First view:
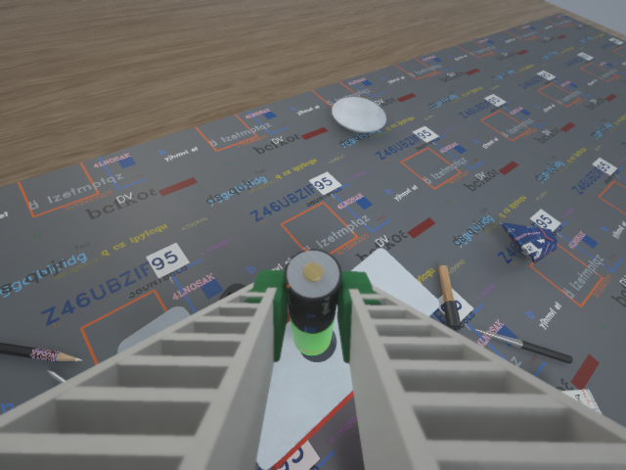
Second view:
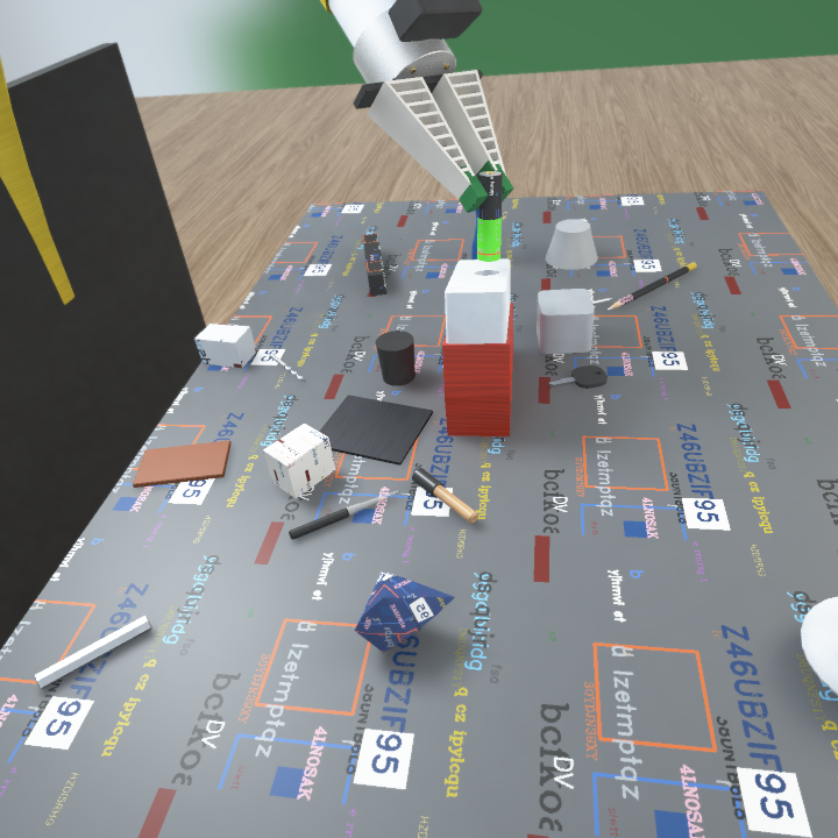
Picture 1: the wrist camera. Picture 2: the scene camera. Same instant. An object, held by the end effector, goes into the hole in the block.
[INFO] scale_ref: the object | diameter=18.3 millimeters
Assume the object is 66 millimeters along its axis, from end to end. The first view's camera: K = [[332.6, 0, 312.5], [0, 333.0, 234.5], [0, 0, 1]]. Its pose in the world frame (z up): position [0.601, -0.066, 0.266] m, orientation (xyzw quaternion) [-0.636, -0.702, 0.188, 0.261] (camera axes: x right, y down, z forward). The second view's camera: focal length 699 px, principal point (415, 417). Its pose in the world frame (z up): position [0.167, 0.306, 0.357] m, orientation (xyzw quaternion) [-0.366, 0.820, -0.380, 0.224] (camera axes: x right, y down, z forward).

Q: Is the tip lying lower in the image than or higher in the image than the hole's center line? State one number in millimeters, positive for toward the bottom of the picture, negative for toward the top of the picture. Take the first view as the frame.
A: -1
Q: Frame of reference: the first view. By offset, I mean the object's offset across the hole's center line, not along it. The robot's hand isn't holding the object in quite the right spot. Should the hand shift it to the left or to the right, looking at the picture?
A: It should shift it to the right.
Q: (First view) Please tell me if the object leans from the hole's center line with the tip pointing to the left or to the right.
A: Left
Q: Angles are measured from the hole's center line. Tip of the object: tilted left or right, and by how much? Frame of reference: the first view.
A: Left by 4°
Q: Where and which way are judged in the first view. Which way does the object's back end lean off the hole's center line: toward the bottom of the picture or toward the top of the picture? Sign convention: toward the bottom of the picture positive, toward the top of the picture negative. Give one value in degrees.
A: -6
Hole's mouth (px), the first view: (317, 341)
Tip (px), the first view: (312, 336)
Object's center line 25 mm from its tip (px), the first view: (312, 317)
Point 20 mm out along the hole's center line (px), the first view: (314, 333)
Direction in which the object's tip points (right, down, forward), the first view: [-0.01, 0.56, 0.83]
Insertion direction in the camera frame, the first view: [0.06, 0.47, 0.88]
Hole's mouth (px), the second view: (486, 272)
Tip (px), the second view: (488, 258)
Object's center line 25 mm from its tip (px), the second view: (489, 226)
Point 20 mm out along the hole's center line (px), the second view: (486, 247)
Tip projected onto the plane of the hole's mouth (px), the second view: (488, 272)
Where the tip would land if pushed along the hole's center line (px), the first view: (313, 340)
